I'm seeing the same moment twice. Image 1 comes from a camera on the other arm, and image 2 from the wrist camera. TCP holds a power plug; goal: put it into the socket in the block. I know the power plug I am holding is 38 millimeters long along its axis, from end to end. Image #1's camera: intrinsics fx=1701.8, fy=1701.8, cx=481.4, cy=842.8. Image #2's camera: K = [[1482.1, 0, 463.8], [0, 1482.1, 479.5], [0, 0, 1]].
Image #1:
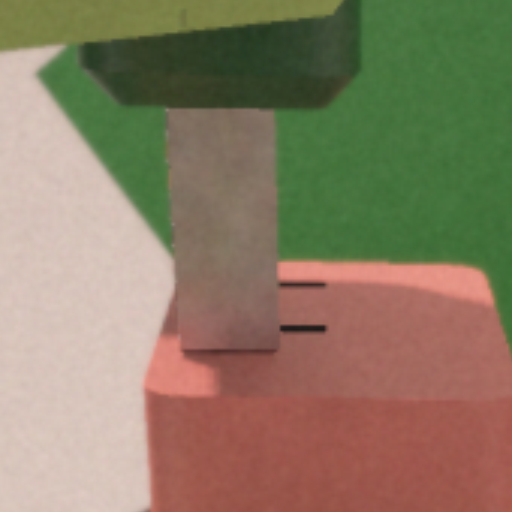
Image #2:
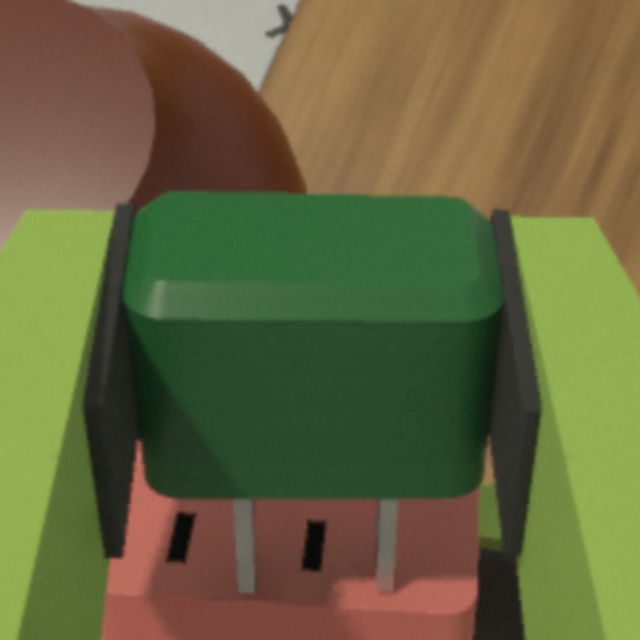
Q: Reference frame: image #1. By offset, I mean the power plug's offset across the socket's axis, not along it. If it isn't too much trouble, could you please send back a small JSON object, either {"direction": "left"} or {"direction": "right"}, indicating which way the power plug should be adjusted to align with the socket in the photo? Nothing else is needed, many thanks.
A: {"direction": "right"}
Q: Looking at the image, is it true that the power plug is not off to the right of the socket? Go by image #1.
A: Yes
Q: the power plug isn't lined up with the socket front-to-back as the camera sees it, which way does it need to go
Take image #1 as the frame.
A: back, away from the camera
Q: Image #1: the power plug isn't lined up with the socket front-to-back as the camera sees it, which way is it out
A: forward, toward the camera
